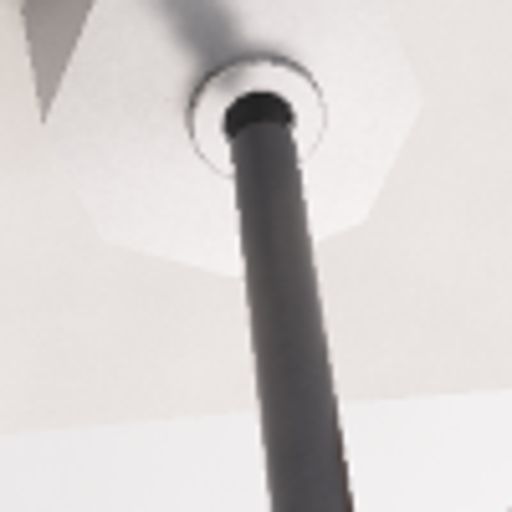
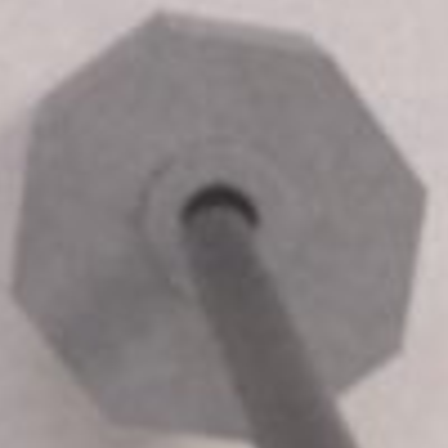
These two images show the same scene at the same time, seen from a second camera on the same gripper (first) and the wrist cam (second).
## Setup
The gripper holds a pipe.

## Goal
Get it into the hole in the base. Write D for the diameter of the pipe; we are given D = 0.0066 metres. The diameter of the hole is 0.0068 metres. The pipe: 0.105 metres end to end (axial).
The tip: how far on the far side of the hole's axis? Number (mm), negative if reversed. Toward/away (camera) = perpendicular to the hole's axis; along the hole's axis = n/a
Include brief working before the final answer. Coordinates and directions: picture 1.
Tip at [264, 150], hole at [258, 123]
Gap along the axis ≈ 7.5 mm
Pushed straight in, it lands at [251, 118]
Its miss has a component of 7.3 px closer to the camera
Scale that way ≈ 8.66 px/mm
Offset = 7.3 / 8.66 = 0.8 mm
Answer: -0.8
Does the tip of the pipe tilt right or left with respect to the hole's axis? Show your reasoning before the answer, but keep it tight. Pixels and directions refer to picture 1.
Tip at [264, 150]
50 mm back along its center line: [303, 450]
If it were straight, that would be at [367, 429]
The difference has a component of 66.9 px left
At about 12.51 px/mm, that's 66.9 / 12.51 = 5.3 mm
Its rear end leans asin(5.3 / 50) = 6° that way, so its tip points right
Answer: right
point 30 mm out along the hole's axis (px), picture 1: [312, 267]
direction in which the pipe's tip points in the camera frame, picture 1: [-0.11, -0.71, 0.69]
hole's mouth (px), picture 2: [219, 222]
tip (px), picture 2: [217, 243]
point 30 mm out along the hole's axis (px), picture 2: [235, 273]
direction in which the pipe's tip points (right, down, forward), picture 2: [-0.18, -0.34, 0.92]
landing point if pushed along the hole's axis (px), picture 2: [214, 231]
